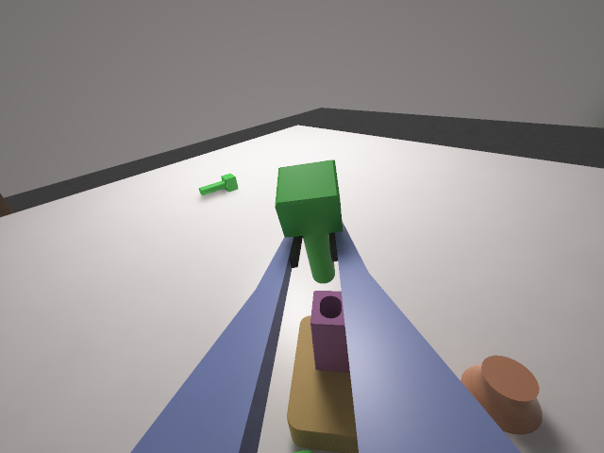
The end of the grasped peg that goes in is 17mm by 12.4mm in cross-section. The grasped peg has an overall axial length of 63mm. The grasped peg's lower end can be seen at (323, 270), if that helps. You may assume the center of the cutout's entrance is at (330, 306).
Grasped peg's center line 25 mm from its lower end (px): (318, 242)
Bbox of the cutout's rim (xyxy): [319, 296, 341, 318]
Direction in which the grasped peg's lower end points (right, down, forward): [0.19, 0.66, 0.72]
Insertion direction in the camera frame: [0.11, 0.84, 0.53]
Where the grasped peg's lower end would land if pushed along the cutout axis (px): (325, 305)
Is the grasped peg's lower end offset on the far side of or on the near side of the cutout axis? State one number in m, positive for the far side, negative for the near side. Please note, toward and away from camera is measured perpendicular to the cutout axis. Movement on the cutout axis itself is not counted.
0.001
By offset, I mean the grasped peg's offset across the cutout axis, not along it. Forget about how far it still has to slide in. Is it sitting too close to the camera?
No
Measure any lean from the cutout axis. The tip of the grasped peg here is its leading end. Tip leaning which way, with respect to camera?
Away from the camera.
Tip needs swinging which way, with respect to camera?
Toward the camera.
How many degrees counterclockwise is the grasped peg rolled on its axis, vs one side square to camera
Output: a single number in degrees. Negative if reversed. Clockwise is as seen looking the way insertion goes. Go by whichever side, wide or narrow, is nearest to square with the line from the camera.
-6
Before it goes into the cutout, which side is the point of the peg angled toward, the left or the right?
It's angled toward the right.
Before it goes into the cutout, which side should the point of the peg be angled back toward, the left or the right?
It should be angled back toward the left.
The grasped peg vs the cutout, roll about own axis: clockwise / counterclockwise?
Counterclockwise
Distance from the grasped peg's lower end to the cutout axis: 0.003 m
